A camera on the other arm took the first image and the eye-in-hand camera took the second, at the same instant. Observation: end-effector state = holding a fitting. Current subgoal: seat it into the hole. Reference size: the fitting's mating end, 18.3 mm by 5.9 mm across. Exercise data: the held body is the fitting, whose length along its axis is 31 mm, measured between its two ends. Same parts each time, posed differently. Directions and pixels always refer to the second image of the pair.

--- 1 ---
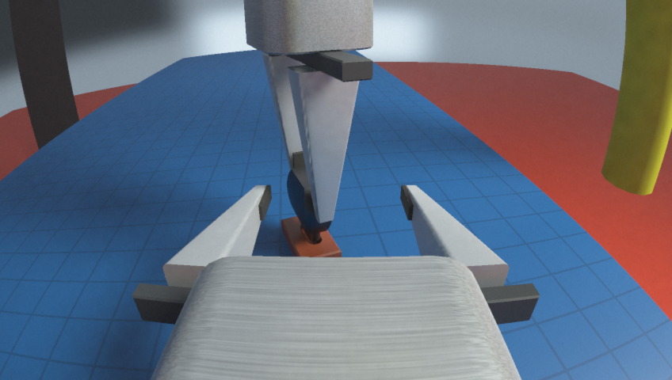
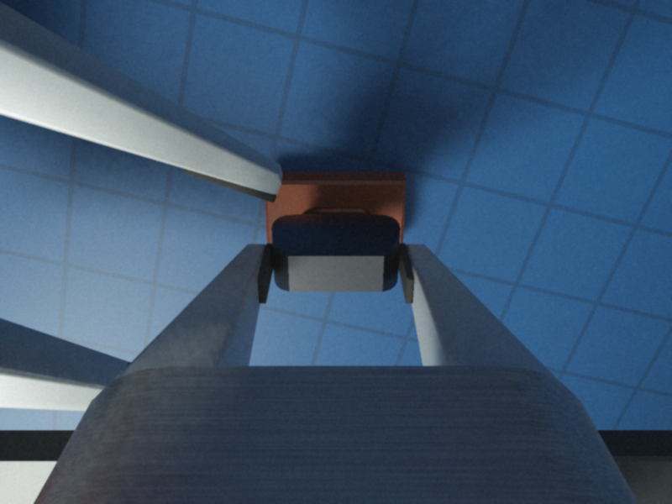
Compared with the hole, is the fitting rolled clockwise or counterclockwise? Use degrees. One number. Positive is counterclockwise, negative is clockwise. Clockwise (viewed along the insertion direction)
0.0
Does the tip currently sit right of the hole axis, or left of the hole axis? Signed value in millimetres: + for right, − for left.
0
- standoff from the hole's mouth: 1 mm

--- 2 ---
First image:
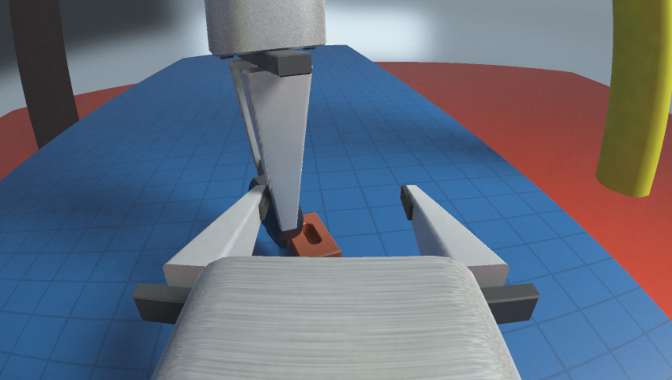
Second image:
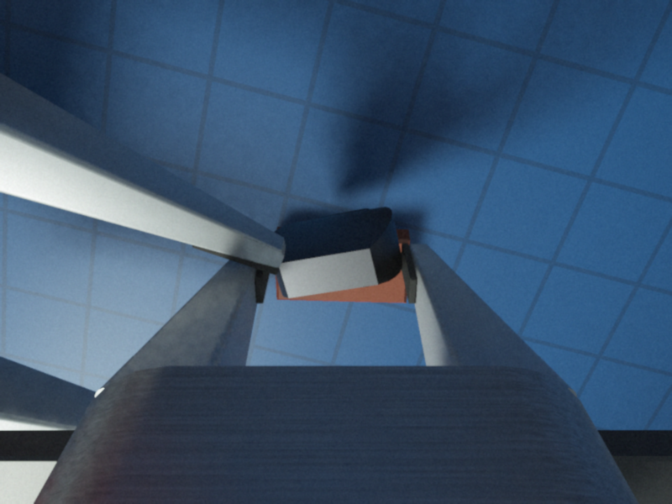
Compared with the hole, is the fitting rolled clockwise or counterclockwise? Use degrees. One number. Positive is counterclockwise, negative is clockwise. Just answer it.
13.9
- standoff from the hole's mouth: 1 mm

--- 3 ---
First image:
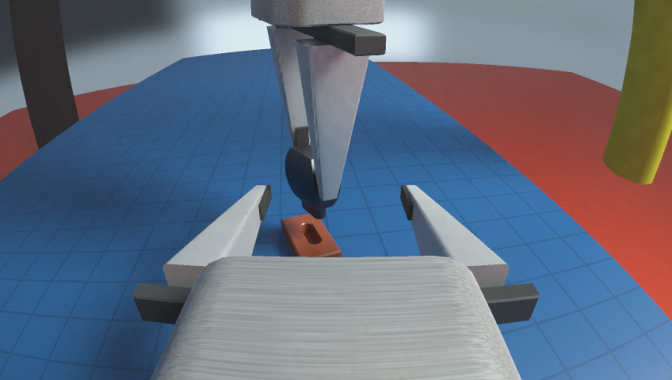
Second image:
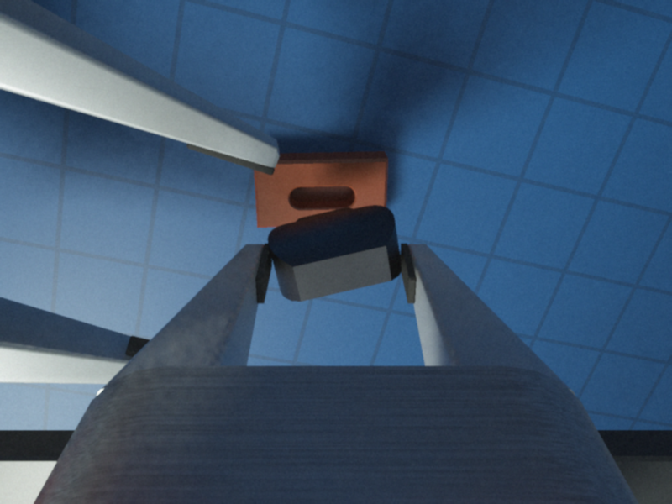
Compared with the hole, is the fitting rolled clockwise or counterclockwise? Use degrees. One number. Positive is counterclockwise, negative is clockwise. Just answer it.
10.3
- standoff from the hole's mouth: 12 mm

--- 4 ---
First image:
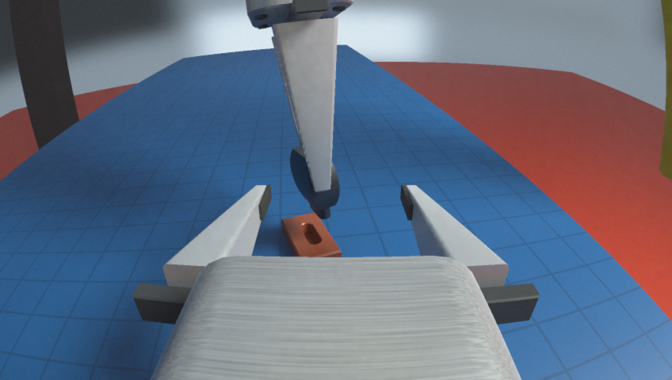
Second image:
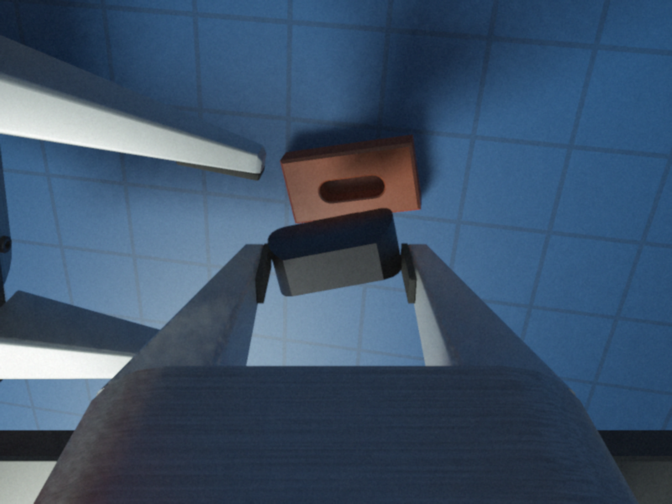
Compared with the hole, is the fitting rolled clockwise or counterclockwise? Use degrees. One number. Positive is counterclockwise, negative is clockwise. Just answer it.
1.7
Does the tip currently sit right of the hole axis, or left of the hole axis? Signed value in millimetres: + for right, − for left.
0
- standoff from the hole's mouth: 13 mm
